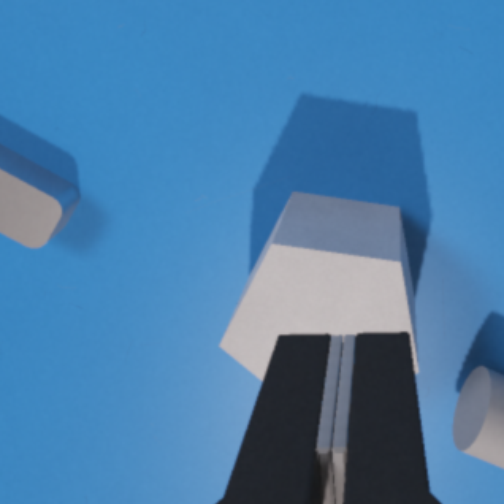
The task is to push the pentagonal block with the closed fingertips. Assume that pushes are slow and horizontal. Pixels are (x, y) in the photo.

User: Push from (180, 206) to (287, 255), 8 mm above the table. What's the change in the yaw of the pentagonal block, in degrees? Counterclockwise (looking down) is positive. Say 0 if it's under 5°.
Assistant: 0
